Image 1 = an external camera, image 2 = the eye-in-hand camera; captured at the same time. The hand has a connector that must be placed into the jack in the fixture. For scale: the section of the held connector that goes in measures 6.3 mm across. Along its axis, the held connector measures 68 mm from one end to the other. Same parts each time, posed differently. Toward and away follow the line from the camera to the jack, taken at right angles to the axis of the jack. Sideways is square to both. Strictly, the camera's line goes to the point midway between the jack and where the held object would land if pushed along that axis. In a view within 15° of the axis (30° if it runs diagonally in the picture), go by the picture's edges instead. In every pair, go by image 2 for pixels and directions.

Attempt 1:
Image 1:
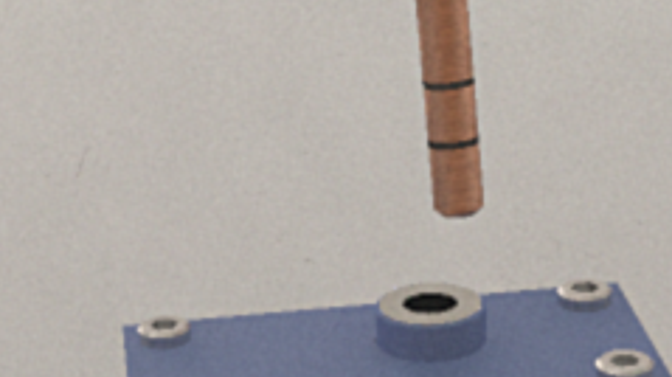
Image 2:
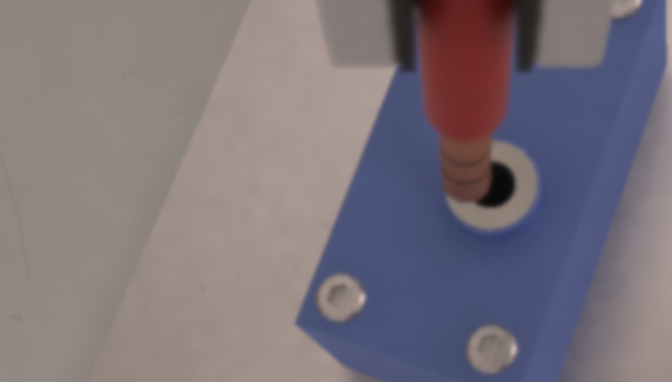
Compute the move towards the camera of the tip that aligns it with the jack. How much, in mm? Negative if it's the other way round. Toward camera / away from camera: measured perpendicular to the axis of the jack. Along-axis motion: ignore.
-3

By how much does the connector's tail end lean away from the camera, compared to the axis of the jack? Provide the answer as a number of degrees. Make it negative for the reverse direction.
-3.5
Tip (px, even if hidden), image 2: x=465, y=182
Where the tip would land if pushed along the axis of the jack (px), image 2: x=477, y=209

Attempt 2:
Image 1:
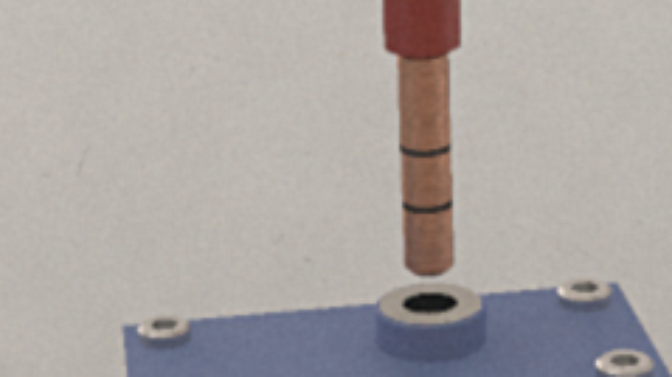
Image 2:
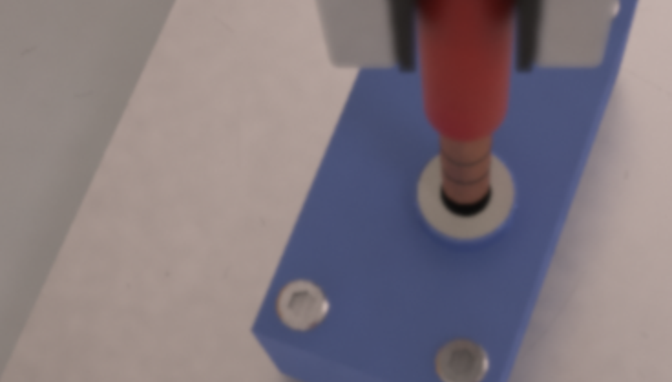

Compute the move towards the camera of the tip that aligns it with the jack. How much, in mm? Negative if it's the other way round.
0

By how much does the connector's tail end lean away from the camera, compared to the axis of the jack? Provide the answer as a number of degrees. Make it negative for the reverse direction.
0.0
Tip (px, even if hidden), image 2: x=465, y=182
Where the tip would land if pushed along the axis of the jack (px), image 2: x=465, y=192

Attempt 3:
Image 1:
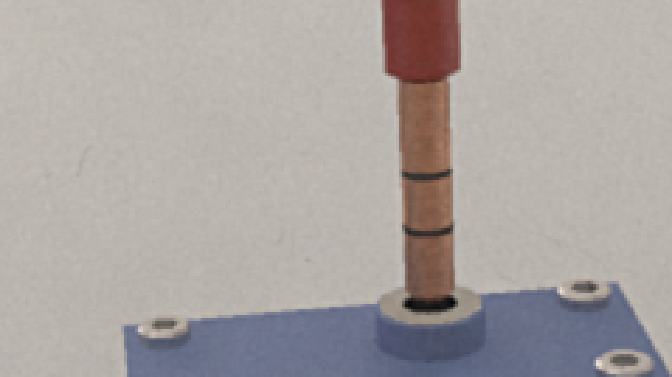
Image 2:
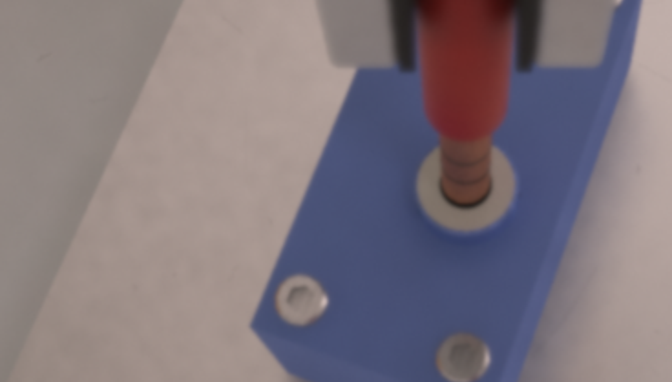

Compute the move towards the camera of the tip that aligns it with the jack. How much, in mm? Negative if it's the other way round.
0

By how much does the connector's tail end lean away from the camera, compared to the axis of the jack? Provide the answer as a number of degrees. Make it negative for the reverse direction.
-1.1
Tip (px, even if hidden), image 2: x=465, y=182
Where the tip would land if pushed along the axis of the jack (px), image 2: x=466, y=184

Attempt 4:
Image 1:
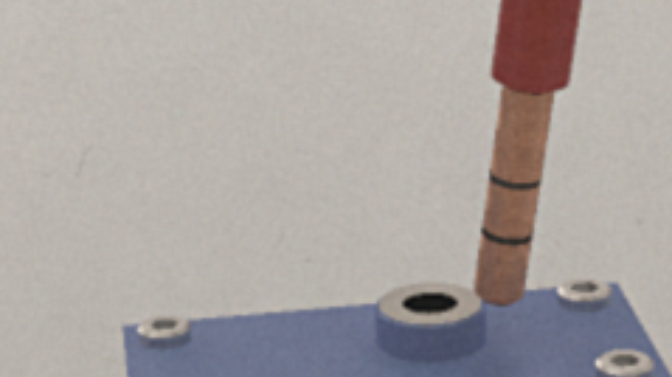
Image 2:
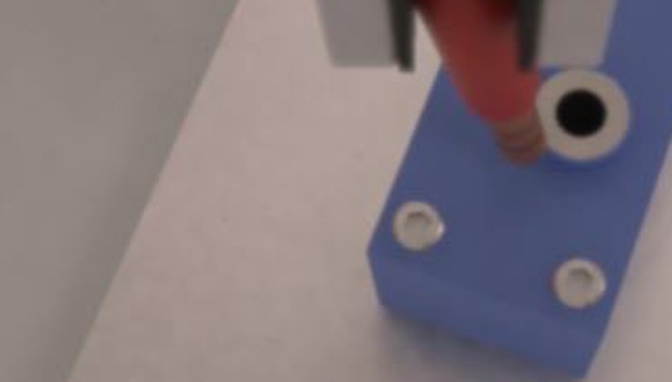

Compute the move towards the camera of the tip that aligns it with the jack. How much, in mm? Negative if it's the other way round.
-7

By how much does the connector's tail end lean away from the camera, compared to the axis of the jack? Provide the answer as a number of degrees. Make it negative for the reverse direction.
-6.4
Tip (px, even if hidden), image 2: x=523, y=144
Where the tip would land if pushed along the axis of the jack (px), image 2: x=522, y=150
